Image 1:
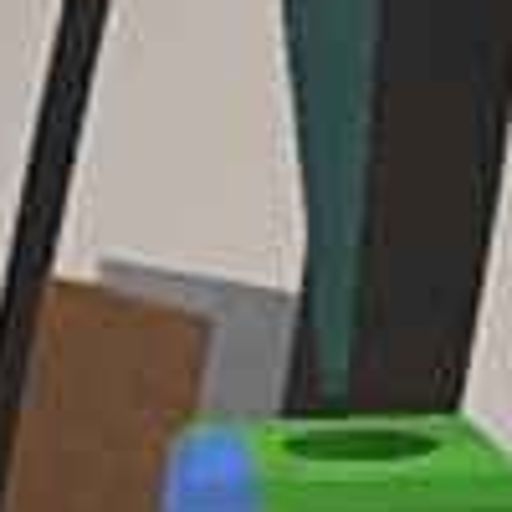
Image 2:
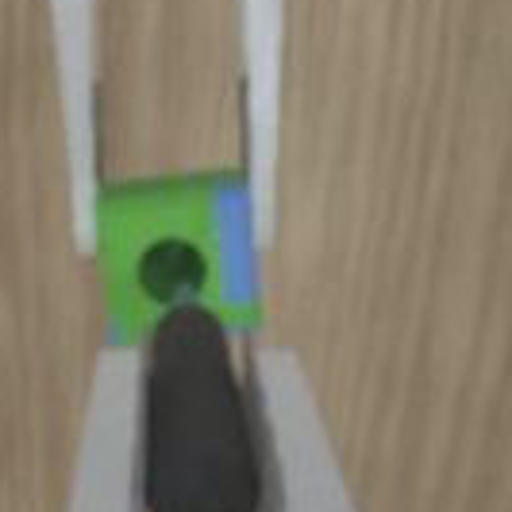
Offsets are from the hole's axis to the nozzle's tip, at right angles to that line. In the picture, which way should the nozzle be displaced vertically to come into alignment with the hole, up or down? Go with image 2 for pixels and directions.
Up

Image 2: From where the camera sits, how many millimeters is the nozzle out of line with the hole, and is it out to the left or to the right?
2.3 mm, to the right

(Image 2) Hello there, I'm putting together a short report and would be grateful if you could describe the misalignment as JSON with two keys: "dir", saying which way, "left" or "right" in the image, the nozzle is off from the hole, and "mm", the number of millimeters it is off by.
{"dir": "right", "mm": 2.3}

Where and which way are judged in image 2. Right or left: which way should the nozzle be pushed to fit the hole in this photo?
It should be pushed to the left.
